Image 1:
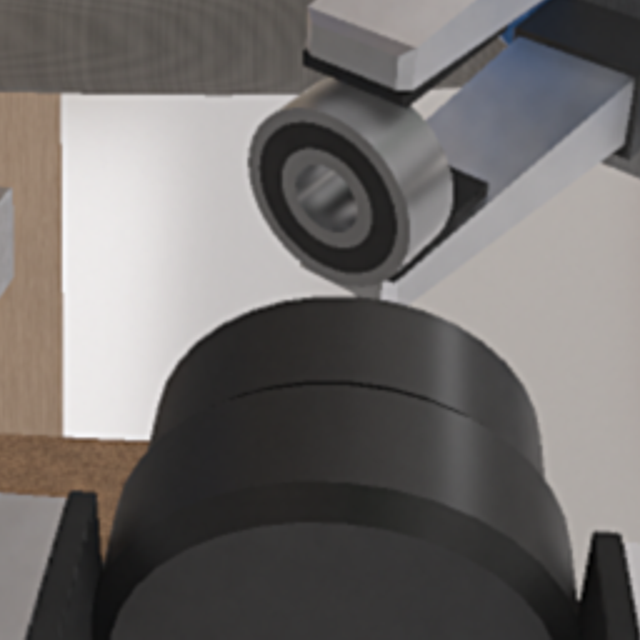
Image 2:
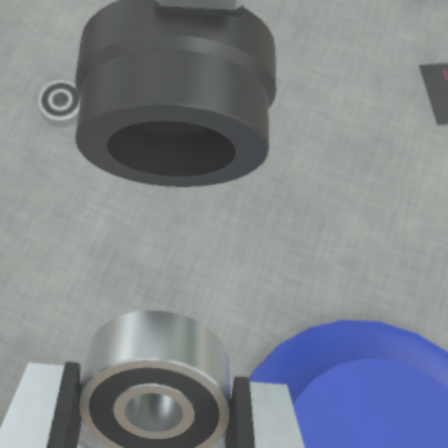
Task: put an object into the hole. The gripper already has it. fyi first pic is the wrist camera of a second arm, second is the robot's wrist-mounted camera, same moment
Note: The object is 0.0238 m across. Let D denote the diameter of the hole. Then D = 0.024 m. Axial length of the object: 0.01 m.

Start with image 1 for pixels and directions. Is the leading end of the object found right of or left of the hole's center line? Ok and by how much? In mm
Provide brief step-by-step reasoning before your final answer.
Leading end at x=325, y=198, hole at x=346, y=440
Gap along the axis ≈ 37.0 mm
Pushed straight in, it lands at x=303, y=438
Its miss has a component of 43.0 px left
Scale that way ≈ 10.66 px/mm
Offset = 43.0 / 10.66 = 4.0 mm
Answer: left, 4.0 mm
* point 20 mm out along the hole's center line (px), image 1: x=354, y=296
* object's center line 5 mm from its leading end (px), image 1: x=350, y=179
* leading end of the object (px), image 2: x=157, y=362
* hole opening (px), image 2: x=170, y=151
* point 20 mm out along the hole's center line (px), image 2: x=164, y=256
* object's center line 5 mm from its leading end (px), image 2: x=155, y=388
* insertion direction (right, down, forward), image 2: [0.08, -0.88, 0.47]
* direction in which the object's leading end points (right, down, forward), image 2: [0.08, -0.49, 0.87]
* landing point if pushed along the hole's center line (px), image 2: x=169, y=159

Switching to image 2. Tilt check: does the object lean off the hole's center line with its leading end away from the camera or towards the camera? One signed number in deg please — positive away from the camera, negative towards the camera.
33

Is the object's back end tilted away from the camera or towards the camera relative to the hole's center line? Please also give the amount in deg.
towards, 33 deg
